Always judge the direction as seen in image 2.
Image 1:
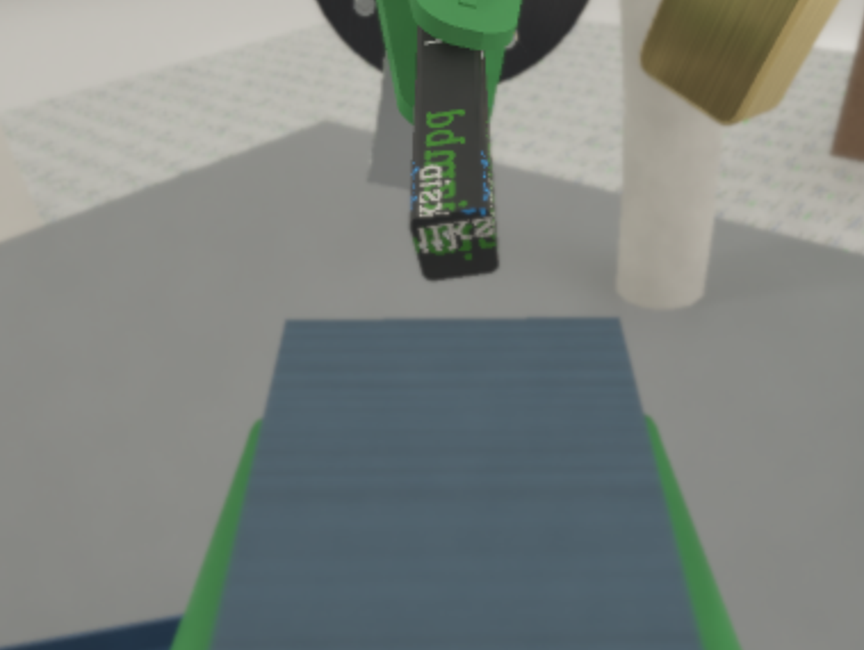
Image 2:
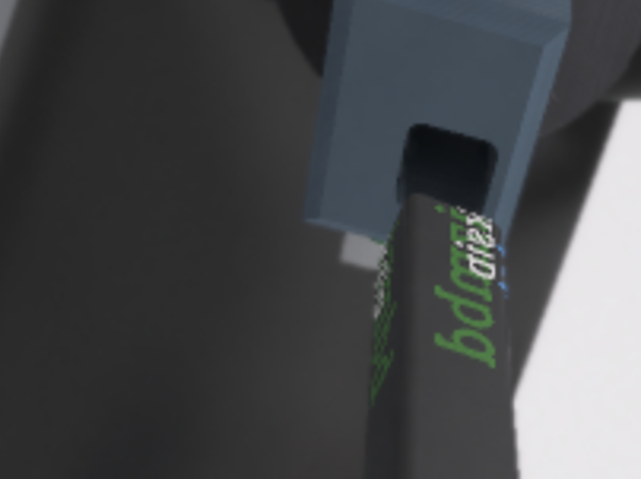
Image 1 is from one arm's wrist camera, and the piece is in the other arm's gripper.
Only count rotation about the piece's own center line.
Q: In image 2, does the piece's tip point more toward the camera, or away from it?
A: Away
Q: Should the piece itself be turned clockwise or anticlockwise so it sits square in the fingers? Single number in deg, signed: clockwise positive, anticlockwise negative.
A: -22
